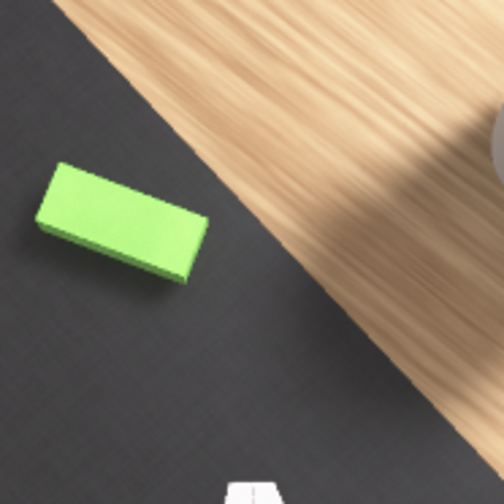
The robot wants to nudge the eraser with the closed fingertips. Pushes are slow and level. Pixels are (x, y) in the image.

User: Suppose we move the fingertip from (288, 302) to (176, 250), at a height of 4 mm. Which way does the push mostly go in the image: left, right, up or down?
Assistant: left

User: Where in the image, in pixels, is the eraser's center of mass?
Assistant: (122, 224)

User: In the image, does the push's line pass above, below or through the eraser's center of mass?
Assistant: Through it

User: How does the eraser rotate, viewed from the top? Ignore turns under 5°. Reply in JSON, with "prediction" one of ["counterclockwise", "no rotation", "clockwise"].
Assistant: {"prediction": "no rotation"}
